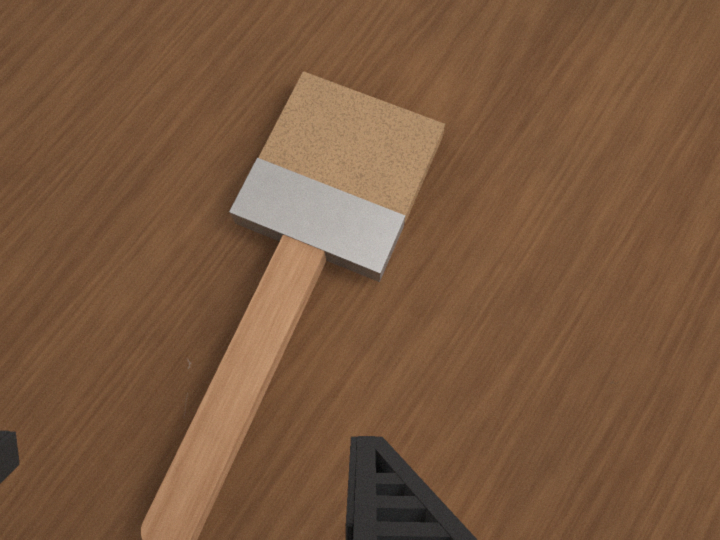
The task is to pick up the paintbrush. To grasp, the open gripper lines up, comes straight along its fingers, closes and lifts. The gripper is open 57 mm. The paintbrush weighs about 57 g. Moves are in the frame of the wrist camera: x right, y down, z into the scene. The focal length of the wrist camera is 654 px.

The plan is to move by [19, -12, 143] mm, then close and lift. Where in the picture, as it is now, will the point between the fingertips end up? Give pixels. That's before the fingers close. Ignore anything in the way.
[331, 318]

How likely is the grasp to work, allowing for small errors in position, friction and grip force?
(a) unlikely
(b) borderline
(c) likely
a

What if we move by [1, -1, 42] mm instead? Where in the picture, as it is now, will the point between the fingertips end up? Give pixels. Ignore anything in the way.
[236, 394]

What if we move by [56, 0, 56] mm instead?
[462, 390]
